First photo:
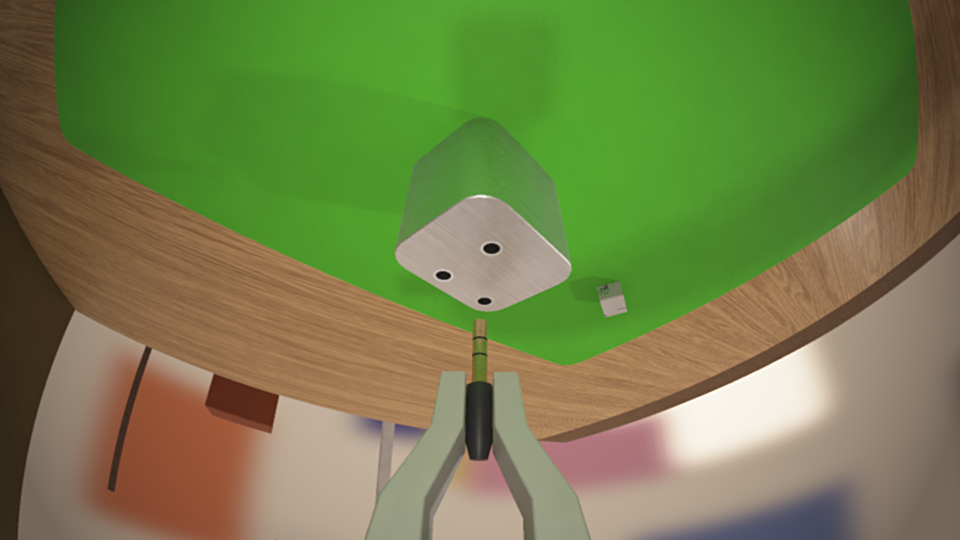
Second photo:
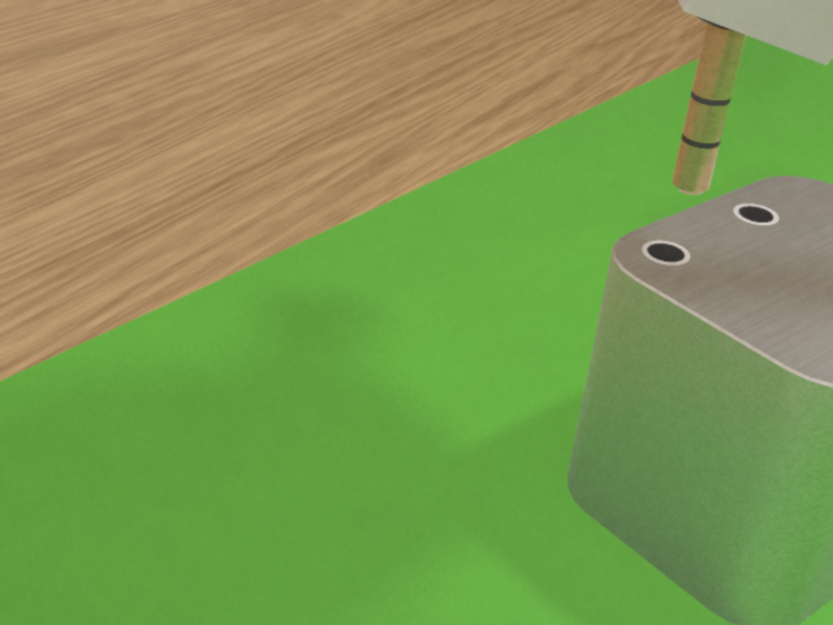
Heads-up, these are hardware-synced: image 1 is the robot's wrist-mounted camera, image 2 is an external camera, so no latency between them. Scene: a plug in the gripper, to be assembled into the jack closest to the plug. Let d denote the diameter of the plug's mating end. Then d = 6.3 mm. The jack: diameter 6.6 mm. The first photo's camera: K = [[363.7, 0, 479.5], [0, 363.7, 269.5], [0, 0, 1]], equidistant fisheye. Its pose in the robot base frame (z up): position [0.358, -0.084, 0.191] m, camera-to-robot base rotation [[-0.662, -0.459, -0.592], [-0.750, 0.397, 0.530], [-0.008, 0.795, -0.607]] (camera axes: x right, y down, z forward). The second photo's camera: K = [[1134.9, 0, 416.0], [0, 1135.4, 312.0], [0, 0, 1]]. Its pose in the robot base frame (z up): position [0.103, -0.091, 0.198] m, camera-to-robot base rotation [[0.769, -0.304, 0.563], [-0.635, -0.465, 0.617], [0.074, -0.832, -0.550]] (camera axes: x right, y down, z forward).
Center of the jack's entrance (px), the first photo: (484, 301)
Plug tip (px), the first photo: (480, 321)
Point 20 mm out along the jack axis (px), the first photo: (484, 340)
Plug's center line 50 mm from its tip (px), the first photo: (479, 434)
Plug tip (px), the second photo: (689, 188)
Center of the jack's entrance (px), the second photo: (666, 252)
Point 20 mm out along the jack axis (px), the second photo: (689, 148)
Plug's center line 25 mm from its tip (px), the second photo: (721, 48)
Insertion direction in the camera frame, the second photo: [-0.07, 0.83, 0.55]
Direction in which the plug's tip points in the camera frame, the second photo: [-0.07, 0.83, 0.55]
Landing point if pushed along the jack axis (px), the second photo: (675, 248)
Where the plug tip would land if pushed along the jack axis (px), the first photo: (480, 298)
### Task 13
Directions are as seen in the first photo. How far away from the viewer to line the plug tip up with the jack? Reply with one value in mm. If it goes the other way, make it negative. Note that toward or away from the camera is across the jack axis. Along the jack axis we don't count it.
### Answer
2.0
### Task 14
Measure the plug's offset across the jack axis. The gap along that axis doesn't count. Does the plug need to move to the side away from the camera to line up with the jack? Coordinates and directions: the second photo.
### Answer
No
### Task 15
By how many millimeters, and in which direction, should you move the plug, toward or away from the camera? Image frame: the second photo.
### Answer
2.4 mm toward the camera
